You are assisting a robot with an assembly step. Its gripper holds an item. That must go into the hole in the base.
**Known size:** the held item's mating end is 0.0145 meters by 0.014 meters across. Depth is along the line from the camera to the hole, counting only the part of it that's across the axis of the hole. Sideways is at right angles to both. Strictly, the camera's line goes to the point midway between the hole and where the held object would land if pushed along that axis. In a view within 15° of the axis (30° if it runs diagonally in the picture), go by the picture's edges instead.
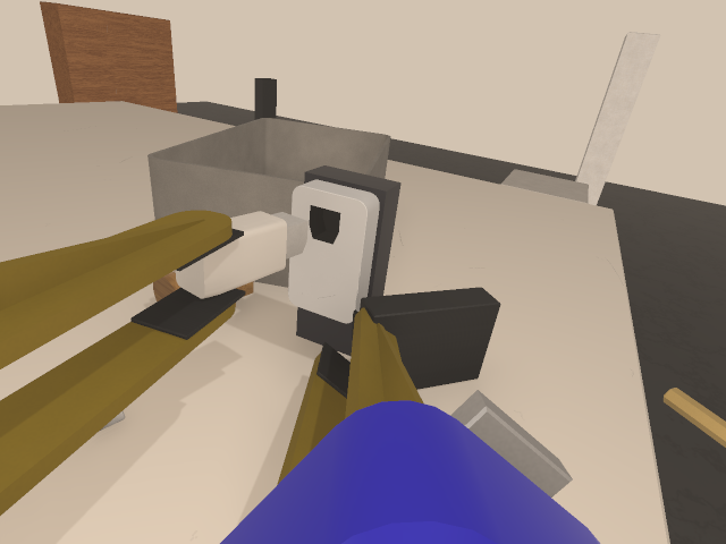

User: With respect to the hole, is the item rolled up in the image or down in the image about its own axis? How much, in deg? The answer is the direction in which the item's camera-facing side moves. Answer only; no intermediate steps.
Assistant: 1.0 degrees up

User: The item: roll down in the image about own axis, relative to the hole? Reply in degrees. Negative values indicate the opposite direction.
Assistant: -1.0

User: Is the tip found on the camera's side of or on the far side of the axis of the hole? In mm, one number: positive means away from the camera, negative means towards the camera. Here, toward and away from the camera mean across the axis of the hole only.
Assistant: +4.3

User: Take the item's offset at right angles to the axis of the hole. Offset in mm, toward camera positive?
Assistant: -4.3 mm

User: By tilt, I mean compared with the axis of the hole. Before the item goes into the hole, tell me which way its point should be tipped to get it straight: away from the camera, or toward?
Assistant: Away

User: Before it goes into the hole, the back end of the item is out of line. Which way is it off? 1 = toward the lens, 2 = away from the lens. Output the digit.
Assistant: 2

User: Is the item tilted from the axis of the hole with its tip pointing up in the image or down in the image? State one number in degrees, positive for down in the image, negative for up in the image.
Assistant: +8.2

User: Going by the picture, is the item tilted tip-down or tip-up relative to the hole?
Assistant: tip-down

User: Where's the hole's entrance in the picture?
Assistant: [324, 225]

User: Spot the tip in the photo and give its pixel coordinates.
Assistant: [294, 233]

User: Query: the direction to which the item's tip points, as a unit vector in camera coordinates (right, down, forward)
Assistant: [0.57, -0.29, 0.77]

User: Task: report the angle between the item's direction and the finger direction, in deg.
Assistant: 16.0

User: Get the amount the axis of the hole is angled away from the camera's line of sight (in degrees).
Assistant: 34.1

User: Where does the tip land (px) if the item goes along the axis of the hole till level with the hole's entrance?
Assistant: [313, 222]

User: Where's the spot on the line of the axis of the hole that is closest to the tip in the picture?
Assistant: [305, 235]
